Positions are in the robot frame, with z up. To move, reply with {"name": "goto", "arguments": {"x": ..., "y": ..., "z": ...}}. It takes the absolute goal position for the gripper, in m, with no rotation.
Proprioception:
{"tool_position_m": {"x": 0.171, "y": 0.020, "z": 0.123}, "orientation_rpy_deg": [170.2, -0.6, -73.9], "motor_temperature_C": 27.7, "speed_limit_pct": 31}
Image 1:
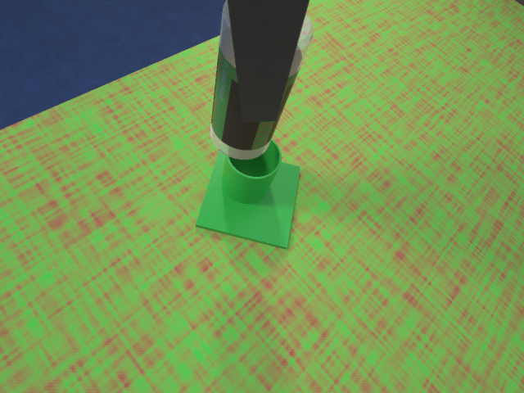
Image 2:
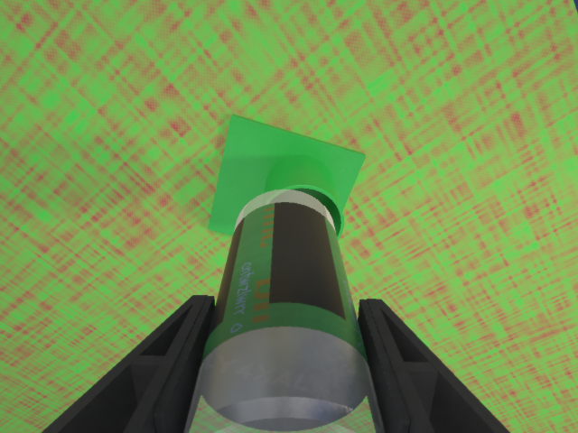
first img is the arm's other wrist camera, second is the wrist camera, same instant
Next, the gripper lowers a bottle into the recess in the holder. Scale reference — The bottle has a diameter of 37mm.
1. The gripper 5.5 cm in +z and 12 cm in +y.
{"name": "goto", "arguments": {"x": 0.171, "y": 0.140, "z": 0.178}}
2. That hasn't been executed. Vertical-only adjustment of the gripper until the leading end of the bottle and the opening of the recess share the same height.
{"name": "goto", "arguments": {"x": 0.171, "y": 0.020, "z": 0.092}}
